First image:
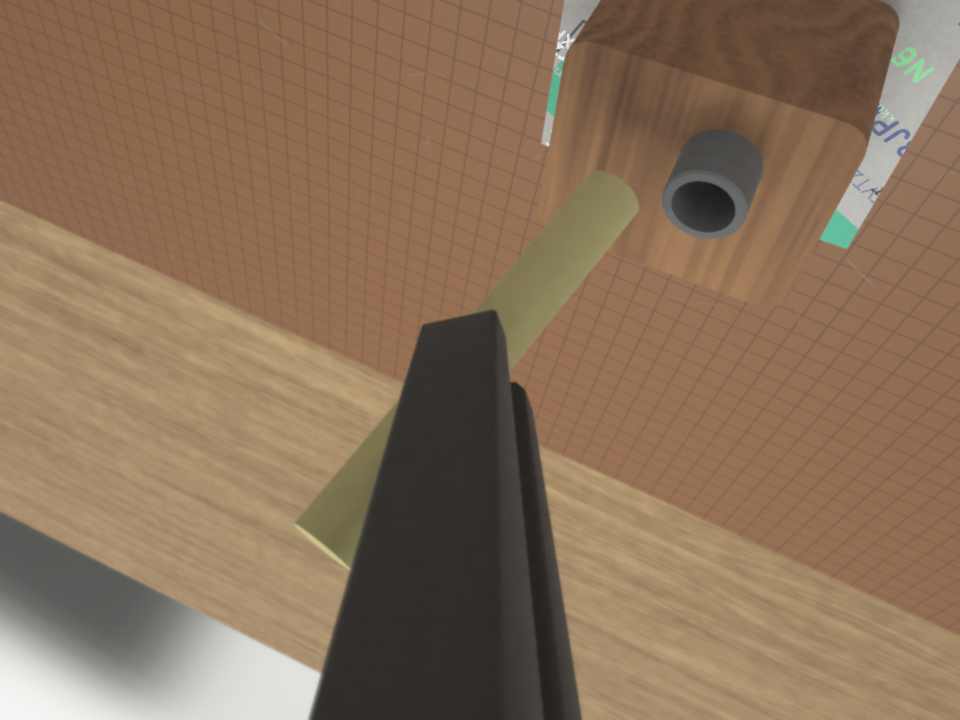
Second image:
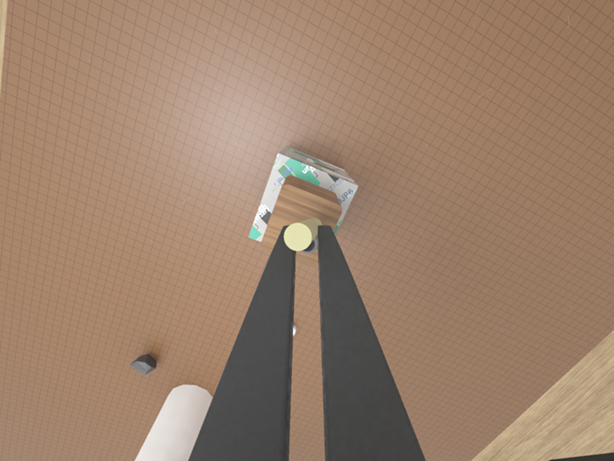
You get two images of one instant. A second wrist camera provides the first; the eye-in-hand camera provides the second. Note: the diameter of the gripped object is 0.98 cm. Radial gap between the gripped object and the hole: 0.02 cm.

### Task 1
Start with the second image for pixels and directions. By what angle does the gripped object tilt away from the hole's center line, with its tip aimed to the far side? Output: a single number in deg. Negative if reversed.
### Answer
17
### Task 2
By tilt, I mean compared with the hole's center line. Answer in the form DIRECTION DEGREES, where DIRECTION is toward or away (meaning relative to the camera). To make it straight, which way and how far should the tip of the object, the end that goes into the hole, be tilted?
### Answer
toward 17
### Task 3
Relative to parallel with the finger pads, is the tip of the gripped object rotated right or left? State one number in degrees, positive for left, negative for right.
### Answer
-6
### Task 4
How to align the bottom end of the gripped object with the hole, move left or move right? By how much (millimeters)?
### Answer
4.7 mm left
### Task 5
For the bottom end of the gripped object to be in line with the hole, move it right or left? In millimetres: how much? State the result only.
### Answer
4.7 mm left
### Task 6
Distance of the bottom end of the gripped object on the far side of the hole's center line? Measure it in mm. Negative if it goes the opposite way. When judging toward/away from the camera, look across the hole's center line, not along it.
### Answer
-13.2
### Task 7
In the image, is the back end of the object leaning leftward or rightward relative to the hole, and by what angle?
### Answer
Leftward, 6°
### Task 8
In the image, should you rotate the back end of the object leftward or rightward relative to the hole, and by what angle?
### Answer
Rightward, 6°
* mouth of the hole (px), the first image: (702, 207)
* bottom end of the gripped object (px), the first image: (612, 194)
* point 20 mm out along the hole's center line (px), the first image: (667, 294)
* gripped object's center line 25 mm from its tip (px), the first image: (520, 305)
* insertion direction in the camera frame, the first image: [0.40, -0.73, 0.56]
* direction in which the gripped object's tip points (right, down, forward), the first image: [0.60, -0.73, 0.33]
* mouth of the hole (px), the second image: (307, 244)
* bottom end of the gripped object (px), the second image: (314, 226)
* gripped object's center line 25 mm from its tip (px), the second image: (310, 228)
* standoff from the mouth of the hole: 2.9 mm
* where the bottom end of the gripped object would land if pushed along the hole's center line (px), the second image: (313, 224)
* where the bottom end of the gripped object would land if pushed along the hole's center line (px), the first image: (617, 183)
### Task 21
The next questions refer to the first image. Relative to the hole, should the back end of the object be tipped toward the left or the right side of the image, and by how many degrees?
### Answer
Toward the right side, 12 degrees
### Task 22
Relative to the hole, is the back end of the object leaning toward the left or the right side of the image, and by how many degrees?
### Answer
Toward the left side, 12 degrees
